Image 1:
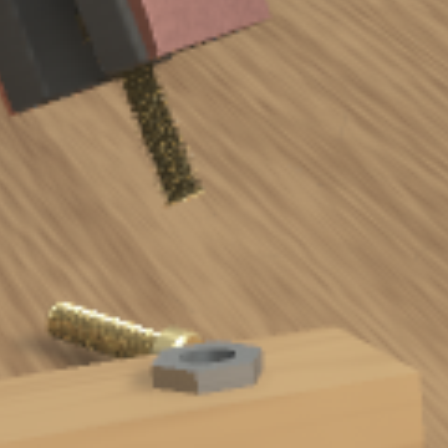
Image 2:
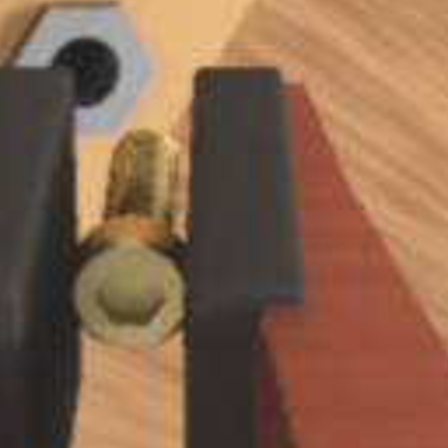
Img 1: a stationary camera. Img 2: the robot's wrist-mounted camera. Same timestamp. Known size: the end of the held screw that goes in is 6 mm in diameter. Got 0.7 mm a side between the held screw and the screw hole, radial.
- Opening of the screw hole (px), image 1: [206, 355]
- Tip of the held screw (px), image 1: [185, 199]
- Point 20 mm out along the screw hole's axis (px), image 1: [195, 202]
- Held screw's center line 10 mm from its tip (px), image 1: [156, 125]
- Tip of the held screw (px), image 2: [145, 158]
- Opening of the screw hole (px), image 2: [84, 72]
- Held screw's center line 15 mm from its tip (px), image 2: [137, 229]
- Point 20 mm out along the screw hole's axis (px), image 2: [143, 134]
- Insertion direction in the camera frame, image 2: [-0.33, -0.28, 0.90]
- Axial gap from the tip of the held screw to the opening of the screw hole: 21 mm
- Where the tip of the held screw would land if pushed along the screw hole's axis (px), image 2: [83, 92]
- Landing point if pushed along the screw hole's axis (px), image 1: [197, 359]
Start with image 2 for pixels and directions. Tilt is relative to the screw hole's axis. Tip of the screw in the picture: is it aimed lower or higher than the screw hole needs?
higher
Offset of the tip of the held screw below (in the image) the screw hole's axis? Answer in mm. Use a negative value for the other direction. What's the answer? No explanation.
2
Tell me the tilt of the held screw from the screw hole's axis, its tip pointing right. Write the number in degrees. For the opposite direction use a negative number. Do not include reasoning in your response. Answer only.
19
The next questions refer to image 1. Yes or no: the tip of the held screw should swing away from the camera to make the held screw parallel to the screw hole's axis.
Yes
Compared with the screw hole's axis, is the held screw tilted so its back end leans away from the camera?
Yes
